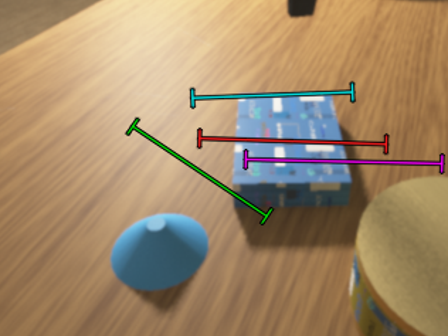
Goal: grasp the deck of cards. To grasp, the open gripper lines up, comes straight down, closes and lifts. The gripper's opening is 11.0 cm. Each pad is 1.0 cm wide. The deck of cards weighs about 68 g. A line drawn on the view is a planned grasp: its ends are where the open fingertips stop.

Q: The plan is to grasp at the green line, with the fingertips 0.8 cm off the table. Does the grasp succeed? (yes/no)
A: no
